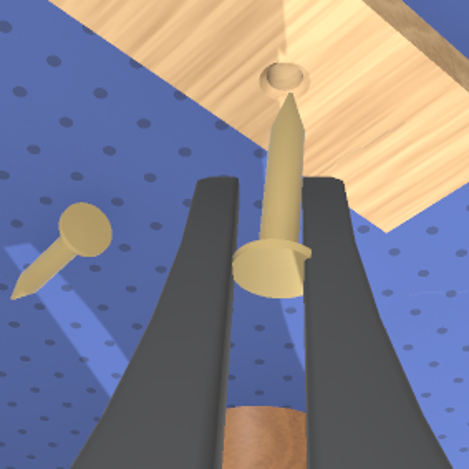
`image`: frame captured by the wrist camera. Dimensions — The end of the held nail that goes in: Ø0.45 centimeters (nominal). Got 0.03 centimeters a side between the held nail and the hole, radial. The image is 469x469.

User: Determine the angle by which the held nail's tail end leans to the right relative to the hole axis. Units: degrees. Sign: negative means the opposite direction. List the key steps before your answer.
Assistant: Leading end at (290,94)
20 mm back along its center line: (280,220)
If it were straight, that would be at (291,211)
The difference has a component of 10.4 px to the left
At about 8.83 px/mm, that's 10.4 / 8.83 = 1.2 mm
Its tail end leans asin(1.2 / 20) = 3° that way, so its leading end points to the right
Answer: -3
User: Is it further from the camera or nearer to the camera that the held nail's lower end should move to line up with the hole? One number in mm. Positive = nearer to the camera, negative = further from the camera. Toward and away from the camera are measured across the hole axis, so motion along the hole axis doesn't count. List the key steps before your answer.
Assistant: Leading end at (290,94), hole at (284,81)
Gap along the axis ≈ 2.5 mm
Pushed straight in, it lands at (290,82)
Its miss has a component of 0.9 px further from the camera
Scale that way ≈ 5.57 px/mm
Offset = 0.9 / 5.57 = 0.2 mm
Answer: 0.2
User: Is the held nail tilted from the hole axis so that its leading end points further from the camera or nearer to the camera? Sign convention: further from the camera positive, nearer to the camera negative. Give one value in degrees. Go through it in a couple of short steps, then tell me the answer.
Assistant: If it were straight, the held nail would be seen about 41° from end-on
It's seen about 46° from end-on
Its tail end leans 46 - 41 = 5° further from the camera, so its leading end points nearer to the camera
Answer: -5
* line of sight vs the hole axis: 40 degrees
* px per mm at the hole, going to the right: 7.2
